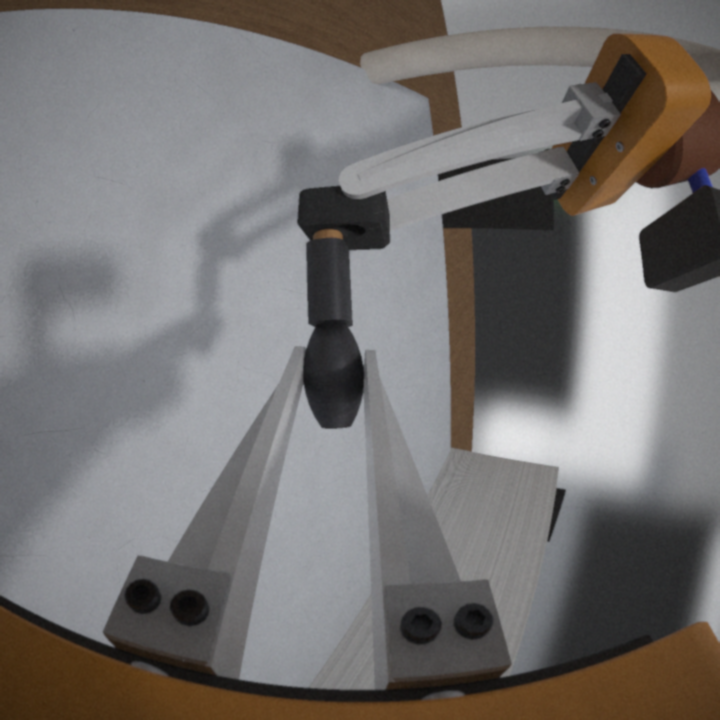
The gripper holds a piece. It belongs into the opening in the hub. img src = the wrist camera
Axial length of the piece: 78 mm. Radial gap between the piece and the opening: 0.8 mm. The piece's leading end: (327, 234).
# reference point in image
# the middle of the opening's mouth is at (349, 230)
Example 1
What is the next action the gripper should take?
Swing the piece's back end 4° left, pivoting on its tip. Move the piece 8.7 mm right and 1.1 mm to the near side. Then push it straight in.
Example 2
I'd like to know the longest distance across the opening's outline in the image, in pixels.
33 px
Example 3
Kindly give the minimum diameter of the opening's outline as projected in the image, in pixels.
13 px
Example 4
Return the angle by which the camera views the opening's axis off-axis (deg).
67°
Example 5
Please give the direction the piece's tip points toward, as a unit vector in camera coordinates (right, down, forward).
[-0.05, -1.00, 0.06]
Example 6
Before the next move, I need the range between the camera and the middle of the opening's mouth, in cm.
15.9 cm
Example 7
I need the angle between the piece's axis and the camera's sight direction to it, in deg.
67°
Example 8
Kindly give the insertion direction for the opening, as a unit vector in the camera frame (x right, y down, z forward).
[0.01, -1.00, 0.06]
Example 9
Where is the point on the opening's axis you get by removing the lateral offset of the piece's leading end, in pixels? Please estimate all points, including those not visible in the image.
(349, 234)
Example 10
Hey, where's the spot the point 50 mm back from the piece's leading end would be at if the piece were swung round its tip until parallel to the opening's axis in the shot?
(324, 355)
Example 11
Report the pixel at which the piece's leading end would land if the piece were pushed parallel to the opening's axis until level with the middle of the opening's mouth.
(328, 231)
